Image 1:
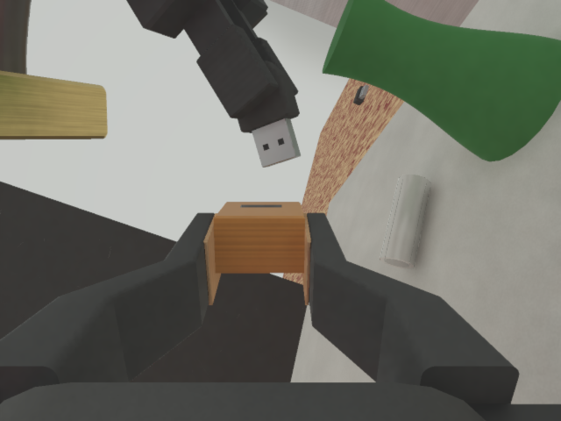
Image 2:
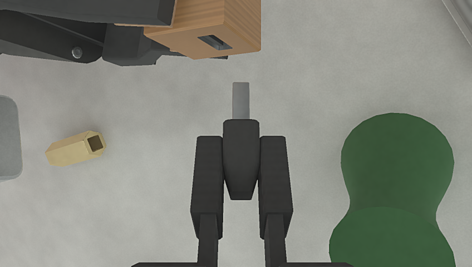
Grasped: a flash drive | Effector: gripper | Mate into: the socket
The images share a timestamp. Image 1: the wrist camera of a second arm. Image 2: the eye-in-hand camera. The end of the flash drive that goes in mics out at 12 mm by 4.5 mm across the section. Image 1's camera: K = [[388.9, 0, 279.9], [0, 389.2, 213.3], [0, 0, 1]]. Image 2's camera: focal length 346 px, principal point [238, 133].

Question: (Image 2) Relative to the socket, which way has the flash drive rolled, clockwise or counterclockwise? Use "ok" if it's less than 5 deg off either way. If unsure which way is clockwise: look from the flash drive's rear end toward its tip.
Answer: clockwise

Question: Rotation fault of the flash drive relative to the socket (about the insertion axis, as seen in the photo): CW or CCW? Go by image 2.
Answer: CW

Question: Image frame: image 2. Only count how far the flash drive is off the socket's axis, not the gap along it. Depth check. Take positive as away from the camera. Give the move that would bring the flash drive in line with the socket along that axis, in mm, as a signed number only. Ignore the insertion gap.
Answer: -4

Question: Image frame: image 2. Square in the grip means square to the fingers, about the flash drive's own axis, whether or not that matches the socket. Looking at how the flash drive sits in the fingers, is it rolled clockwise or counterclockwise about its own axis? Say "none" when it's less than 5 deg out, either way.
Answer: none

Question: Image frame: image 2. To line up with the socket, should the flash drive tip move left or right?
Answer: left

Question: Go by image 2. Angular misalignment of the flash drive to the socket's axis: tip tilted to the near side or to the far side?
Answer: far side

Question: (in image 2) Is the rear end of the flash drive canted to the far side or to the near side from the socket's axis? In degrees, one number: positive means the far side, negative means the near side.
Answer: -18

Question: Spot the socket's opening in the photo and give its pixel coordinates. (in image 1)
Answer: [261, 206]

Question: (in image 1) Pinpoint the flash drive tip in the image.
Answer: [281, 162]

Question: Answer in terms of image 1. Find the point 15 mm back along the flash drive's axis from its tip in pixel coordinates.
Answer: [268, 114]

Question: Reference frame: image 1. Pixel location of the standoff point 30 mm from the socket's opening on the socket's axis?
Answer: [260, 103]

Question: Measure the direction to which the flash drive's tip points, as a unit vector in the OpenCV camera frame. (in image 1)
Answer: [0.28, 0.96, 0.06]

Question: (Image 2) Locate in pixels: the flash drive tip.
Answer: [240, 92]

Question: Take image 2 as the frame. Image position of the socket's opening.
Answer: [215, 43]

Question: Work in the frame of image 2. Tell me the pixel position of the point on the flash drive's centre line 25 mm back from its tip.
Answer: [241, 179]

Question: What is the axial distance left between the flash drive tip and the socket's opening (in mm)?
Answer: 13 mm

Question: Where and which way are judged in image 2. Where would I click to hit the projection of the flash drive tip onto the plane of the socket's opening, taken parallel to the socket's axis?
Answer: [241, 47]

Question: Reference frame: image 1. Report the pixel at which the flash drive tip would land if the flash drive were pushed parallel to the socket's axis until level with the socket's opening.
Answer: [281, 203]

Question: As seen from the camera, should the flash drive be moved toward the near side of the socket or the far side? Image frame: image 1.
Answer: near

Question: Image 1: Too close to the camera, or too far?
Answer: Too far.
